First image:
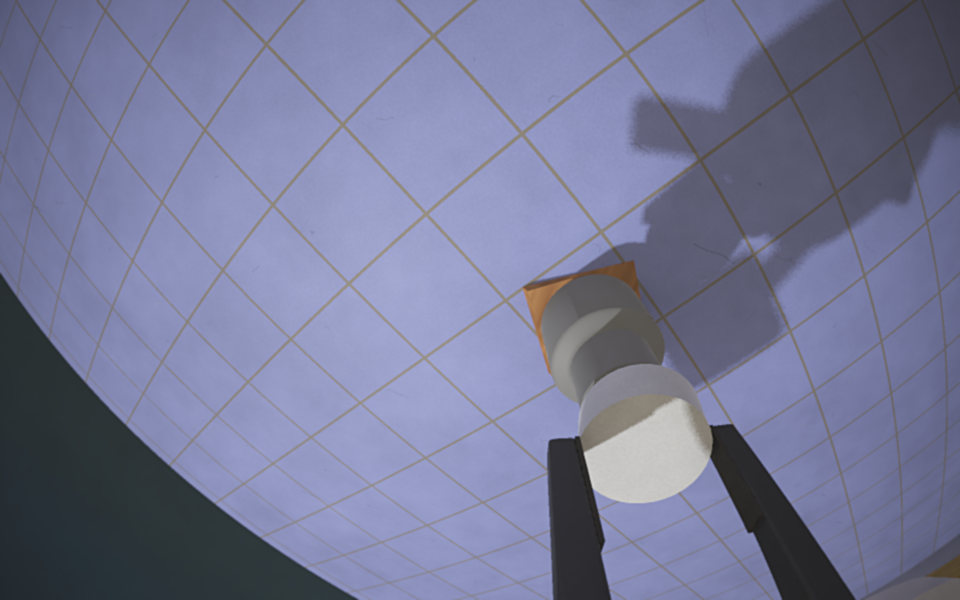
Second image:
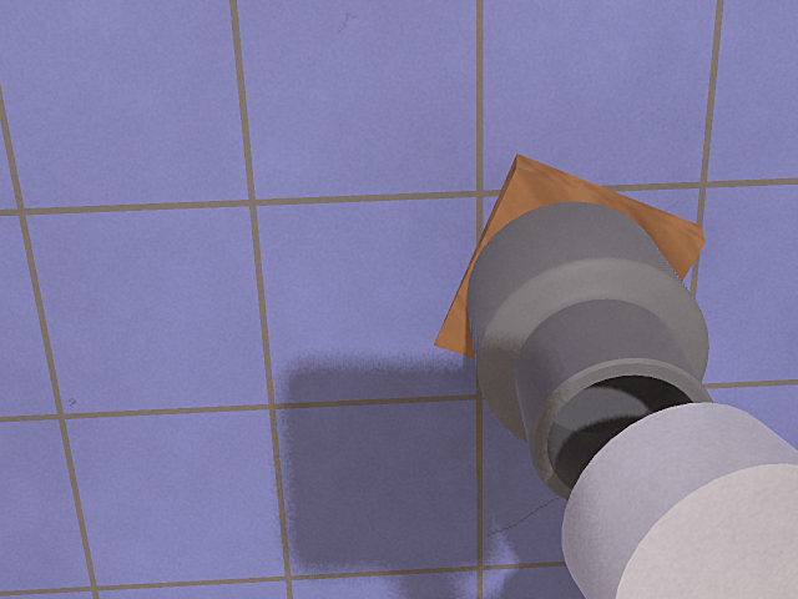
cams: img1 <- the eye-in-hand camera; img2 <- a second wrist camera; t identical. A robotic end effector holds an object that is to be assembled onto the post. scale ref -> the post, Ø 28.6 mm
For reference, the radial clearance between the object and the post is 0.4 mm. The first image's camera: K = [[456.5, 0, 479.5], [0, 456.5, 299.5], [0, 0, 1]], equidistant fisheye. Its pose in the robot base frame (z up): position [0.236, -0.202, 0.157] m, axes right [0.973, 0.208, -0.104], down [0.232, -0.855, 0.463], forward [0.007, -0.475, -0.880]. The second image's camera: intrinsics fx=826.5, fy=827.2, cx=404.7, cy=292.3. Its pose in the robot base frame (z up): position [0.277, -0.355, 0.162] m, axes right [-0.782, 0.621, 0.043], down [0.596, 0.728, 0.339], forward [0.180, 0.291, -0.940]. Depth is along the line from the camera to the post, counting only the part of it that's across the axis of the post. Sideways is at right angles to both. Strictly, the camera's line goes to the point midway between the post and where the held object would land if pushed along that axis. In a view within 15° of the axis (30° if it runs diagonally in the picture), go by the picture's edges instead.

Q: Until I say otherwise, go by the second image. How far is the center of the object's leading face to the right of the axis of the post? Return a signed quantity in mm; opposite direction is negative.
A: +2.8
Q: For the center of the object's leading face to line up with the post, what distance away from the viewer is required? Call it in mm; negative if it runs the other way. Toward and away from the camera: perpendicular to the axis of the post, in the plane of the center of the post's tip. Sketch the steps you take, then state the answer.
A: The second image: leading end at (674, 510), post at (624, 441)
The first image: leading end at (639, 418), post at (627, 402)
Let g be the gap along the axis, d the offset away from the second image's camera, and s the offset to the right in the second image
s ≈ 2.8 mm
In the second image it looks 11.1 mm out along the axis: 0.62 g + 0.78 d - 0.01 s = 11.1
In the first image it looks 5.5 mm out along the axis: 0.68 g - 0.44 d - 0.59 s = 5.5
Solving: g = 13.0 mm, d = 3.9 mm
Answer: -3.9
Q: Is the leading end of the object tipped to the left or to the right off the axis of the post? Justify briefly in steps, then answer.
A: Leading end at (674, 510)
10 mm back along its center line: (715, 556)
If it were straight, that would be at (697, 563)
The difference has a component of 19.4 px to the right
At about 7.99 px/mm, that's 19.4 / 7.99 = 2.4 mm
Its rear end leans asin(2.4 / 10) = 14° that way, so its leading end points to the left
Answer: Left
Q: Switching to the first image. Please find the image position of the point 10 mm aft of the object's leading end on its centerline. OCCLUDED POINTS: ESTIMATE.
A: (643, 440)
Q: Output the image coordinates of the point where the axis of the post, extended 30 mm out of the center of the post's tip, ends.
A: (656, 475)
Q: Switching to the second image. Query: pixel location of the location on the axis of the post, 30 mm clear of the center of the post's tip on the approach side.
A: (684, 591)
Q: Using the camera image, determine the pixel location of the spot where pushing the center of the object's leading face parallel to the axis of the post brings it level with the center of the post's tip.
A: (649, 453)
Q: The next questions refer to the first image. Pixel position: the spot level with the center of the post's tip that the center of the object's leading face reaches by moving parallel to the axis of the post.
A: (627, 390)
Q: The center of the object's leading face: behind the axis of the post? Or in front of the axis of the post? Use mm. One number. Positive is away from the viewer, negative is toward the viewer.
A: -4.5
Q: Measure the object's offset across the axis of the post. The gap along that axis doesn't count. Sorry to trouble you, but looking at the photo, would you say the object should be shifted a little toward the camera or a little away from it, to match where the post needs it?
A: away
